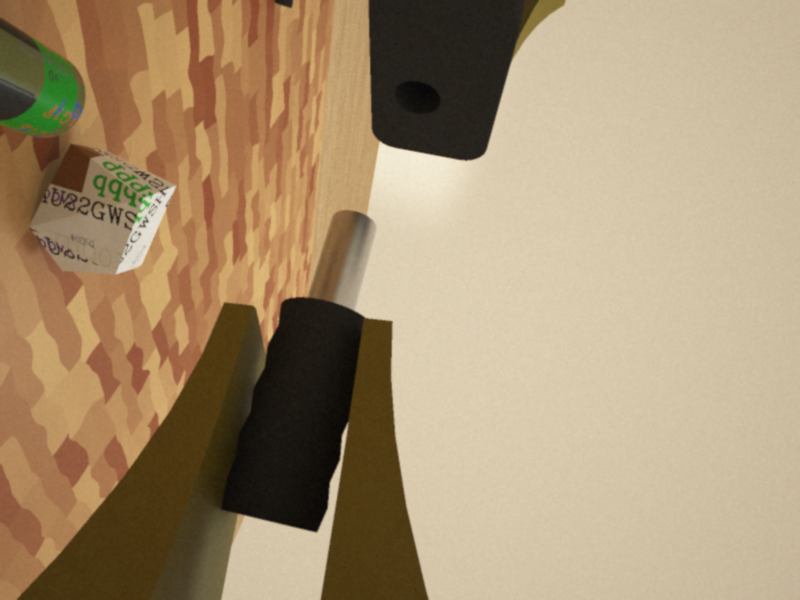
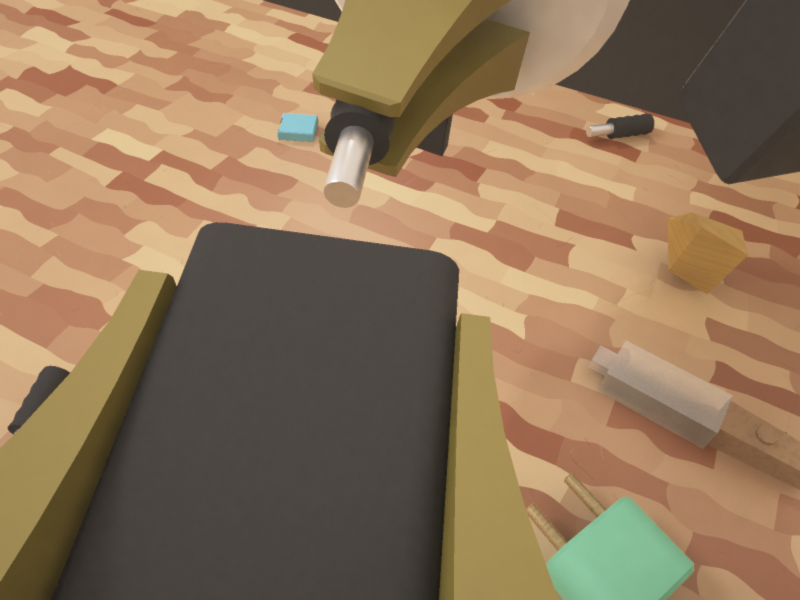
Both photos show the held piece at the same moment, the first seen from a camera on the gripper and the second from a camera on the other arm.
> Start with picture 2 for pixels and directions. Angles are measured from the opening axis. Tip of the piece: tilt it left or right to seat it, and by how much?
Right by 2°
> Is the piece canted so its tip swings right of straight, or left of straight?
Left
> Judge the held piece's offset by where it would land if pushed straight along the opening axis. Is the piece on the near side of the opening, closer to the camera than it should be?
No
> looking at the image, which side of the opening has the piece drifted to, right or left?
right
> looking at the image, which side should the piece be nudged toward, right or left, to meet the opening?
left
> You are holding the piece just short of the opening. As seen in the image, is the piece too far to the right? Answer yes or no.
Yes
